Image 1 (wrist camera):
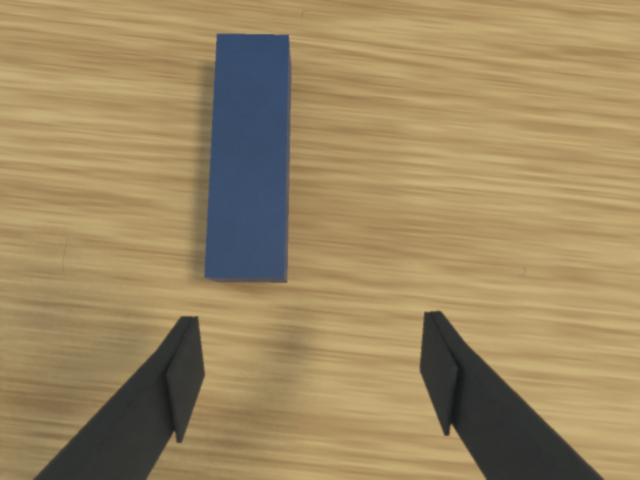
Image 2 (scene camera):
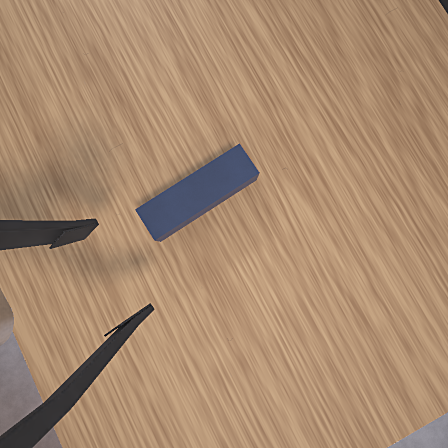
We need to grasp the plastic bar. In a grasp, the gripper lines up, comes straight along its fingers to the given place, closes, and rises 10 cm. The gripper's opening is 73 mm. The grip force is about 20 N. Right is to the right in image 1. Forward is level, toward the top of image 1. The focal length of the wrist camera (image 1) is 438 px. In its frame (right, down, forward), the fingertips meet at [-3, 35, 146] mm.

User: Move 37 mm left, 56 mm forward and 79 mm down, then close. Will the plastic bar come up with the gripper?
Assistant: Yes.

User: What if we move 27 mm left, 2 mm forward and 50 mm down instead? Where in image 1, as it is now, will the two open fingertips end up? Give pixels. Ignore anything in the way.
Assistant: [168, 333] and [332, 329]

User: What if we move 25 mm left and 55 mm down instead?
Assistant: [176, 337] and [337, 334]
